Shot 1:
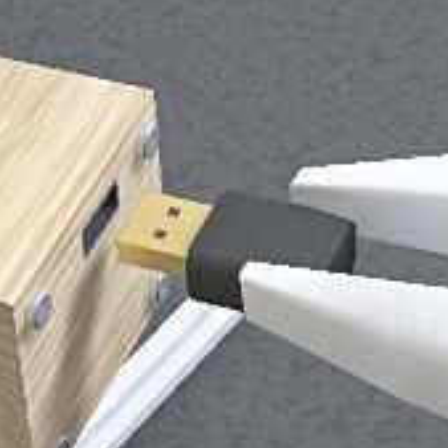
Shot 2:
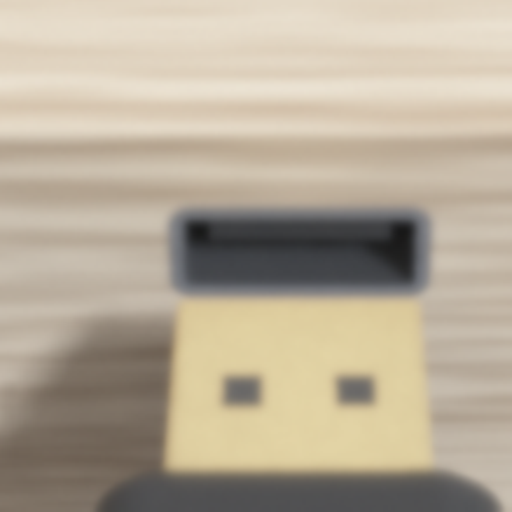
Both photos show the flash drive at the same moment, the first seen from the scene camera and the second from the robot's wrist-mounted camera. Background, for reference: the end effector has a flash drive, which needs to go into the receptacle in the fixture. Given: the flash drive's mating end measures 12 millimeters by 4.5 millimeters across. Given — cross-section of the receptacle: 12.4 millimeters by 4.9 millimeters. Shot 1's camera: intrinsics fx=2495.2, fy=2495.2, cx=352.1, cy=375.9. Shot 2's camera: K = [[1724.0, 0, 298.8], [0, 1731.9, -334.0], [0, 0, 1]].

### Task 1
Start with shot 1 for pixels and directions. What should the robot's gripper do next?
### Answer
It's lined up and straight, so guide it straight in.
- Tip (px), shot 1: (132, 226)
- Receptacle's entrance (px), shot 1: (100, 219)
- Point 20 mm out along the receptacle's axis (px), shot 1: (224, 247)
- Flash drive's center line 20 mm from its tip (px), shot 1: (257, 255)
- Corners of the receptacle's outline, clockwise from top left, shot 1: (115, 181), (118, 206), (85, 257), (82, 232)
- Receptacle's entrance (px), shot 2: (300, 252)
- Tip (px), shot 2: (298, 329)
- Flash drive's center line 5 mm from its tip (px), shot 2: (298, 412)
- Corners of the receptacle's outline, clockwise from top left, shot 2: (181, 217), (418, 217), (415, 286), (184, 286)
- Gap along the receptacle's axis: 5 mm
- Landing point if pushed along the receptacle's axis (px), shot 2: (298, 250)
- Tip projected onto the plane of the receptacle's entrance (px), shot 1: (100, 219)
